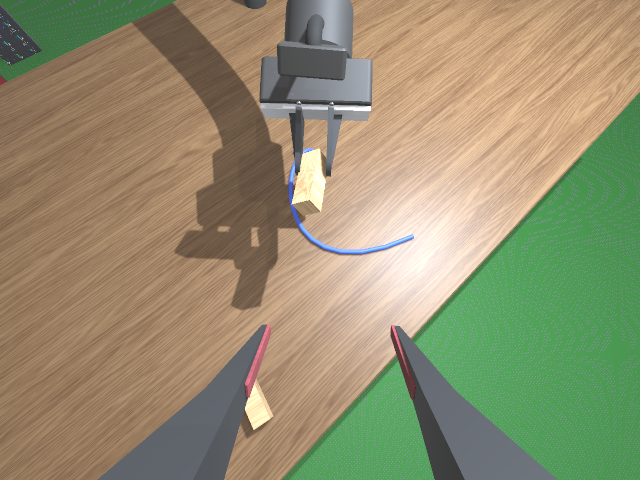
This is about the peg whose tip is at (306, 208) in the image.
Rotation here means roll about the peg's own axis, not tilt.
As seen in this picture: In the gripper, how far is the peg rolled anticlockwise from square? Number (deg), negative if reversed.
+29

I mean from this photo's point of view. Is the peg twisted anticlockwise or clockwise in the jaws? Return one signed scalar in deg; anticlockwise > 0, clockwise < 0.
+29
